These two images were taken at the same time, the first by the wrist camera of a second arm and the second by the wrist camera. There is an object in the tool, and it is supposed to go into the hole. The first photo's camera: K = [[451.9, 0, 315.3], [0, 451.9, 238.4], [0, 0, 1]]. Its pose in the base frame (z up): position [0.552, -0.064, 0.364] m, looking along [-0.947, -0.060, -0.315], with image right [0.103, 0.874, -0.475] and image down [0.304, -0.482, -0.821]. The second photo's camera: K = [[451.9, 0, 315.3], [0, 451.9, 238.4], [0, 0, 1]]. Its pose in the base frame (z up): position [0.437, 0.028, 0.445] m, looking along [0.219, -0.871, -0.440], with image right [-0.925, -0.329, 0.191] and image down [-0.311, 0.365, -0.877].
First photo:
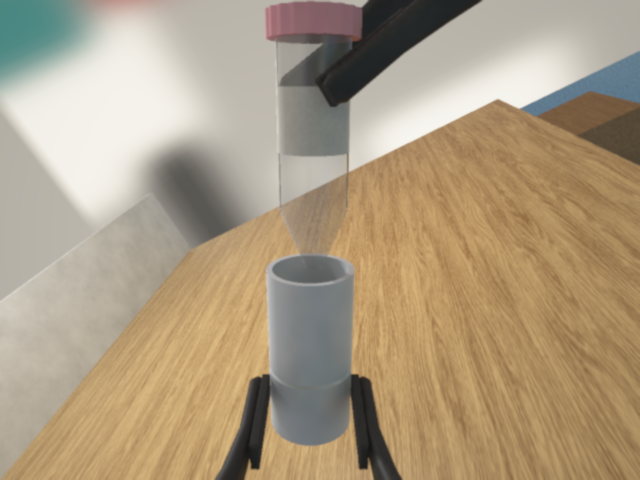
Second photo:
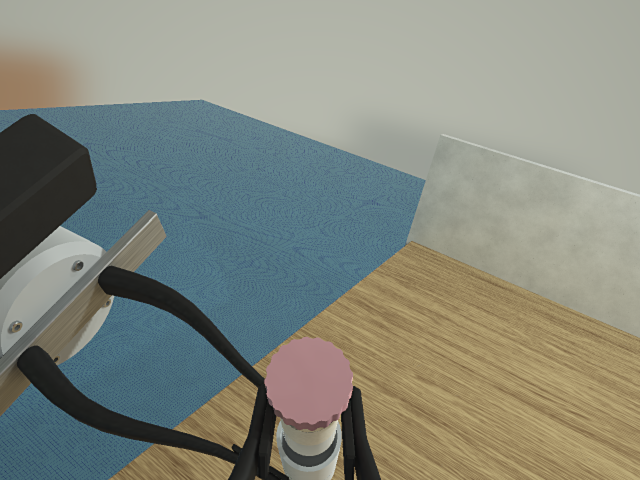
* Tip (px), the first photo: (313, 266)
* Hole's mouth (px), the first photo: (310, 268)
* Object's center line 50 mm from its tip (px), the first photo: (313, 41)
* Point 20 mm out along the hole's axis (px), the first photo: (310, 185)
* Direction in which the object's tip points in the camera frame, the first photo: [0.00, 0.95, 0.31]
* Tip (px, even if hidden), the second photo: (309, 438)
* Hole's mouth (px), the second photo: (309, 435)
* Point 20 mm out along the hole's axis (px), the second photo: (308, 418)
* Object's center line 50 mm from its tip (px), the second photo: (309, 386)
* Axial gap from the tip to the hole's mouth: 0.2 mm
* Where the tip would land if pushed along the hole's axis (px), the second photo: (309, 438)
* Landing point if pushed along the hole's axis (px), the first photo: (313, 267)

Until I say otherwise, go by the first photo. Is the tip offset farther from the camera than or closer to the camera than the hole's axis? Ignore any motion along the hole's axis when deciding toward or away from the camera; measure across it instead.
Farther

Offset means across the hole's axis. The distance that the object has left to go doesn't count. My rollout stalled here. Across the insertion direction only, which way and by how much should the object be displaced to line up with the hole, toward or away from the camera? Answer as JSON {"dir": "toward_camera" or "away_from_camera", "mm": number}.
{"dir": "toward_camera", "mm": 0.6}

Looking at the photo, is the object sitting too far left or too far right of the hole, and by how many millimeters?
Too far right, 0.8 mm

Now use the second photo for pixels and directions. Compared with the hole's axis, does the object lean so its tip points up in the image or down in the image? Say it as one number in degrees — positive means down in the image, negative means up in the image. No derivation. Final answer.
0.1
